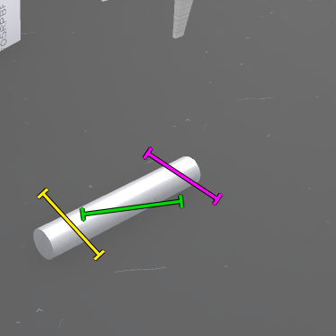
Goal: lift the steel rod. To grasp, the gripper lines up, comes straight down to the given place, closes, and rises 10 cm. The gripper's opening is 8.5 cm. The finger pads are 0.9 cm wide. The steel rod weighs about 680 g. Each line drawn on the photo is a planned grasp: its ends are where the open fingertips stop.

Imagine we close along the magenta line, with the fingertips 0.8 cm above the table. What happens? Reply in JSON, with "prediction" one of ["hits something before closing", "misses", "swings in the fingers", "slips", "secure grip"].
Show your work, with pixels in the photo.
Open fingertips: [147, 153] and [217, 199]
Way in: clear.
The fingers overlap it by 1.8 cm from their tips.
Width at the pads: 2.5 cm
Once gripped, the pads press on it head-on.
Weight: about 680 g
Center of mass: [121, 204], 7.5 cm horizontally from the middle of where it's gripped
That's more twist than the pads can resist.
Answer: {"prediction": "swings in the fingers"}
